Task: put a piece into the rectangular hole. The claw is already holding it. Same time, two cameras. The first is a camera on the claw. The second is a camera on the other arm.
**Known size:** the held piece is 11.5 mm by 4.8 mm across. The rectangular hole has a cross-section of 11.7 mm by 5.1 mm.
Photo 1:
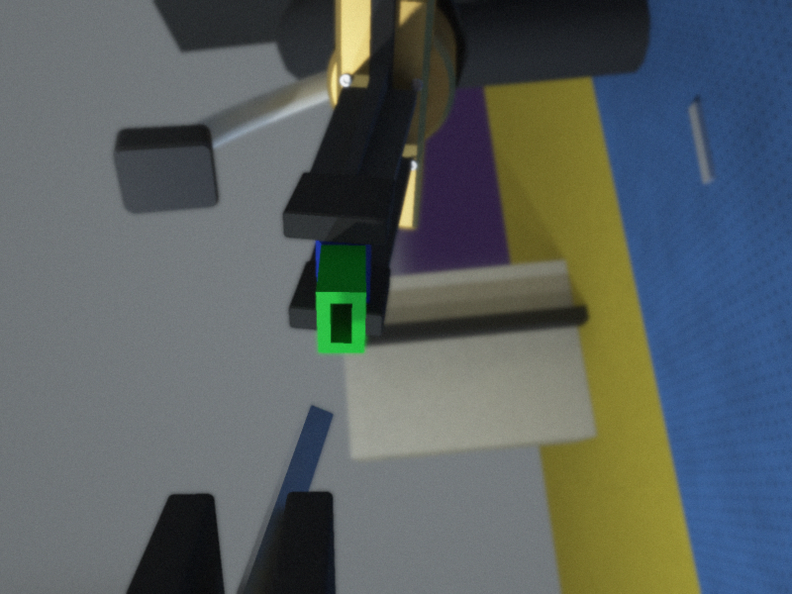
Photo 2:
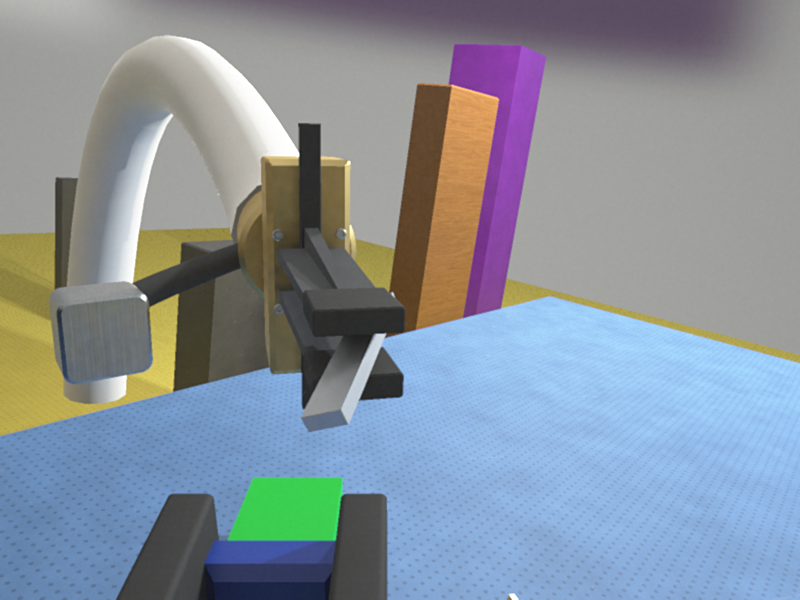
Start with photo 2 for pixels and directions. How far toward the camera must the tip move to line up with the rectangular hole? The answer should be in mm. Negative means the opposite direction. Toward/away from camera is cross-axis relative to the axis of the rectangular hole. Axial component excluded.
-5
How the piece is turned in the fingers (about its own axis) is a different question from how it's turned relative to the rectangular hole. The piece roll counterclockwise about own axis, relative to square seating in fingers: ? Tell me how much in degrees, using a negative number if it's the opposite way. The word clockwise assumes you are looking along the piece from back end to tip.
-20
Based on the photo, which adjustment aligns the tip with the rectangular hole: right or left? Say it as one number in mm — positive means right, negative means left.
-1
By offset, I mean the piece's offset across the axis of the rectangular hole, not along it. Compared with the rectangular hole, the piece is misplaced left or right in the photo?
Right
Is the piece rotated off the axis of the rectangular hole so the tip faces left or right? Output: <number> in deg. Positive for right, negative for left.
-8
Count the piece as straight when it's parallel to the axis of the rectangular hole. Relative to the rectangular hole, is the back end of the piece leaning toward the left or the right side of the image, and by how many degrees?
Toward the right side, 8 degrees
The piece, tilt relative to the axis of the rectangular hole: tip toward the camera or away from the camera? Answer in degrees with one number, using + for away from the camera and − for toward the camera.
16
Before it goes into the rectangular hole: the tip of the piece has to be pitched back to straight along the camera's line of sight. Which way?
Toward the lens
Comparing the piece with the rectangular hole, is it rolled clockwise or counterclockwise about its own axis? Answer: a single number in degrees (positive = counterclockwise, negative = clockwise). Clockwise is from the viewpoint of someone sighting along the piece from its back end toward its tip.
-20
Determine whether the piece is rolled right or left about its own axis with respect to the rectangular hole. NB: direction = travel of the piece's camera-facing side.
Left
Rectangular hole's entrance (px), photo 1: (341, 323)
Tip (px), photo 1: (314, 421)
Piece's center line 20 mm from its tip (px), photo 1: (281, 516)
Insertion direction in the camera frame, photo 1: [-0.03, -0.57, 0.82]
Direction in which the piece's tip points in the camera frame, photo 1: [0.21, -0.70, 0.68]
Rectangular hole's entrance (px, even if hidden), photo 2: (298, 502)
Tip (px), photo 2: (324, 421)
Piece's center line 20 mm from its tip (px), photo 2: (345, 375)
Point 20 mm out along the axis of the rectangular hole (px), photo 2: (310, 455)
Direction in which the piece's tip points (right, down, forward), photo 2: [-0.20, 0.46, -0.87]
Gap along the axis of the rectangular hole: 29 mm
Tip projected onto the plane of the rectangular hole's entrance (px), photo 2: (309, 482)
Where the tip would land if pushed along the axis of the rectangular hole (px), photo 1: (322, 331)
